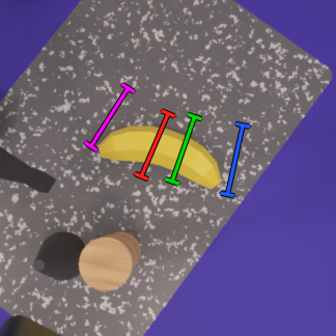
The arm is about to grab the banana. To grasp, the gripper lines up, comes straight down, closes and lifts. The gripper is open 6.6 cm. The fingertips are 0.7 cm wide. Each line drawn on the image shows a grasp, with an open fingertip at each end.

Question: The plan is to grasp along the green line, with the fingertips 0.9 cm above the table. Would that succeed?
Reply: Yes
